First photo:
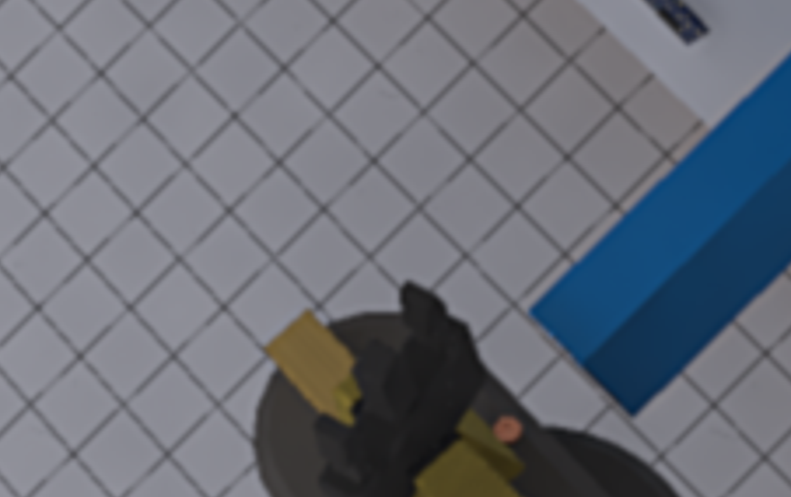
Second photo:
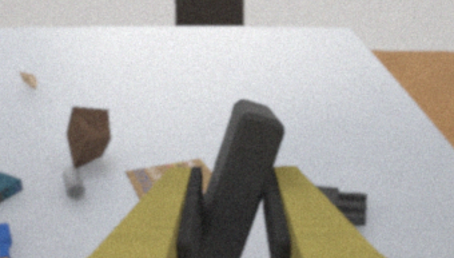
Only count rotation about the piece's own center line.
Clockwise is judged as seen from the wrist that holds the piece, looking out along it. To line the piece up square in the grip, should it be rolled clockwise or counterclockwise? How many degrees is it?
Counterclockwise, 19°

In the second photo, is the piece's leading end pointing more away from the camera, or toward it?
Away

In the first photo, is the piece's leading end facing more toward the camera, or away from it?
Toward

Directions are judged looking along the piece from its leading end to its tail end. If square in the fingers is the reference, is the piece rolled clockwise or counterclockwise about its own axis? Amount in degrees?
Counterclockwise, 19°

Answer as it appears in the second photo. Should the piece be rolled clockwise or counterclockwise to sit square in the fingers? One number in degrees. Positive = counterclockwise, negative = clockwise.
19
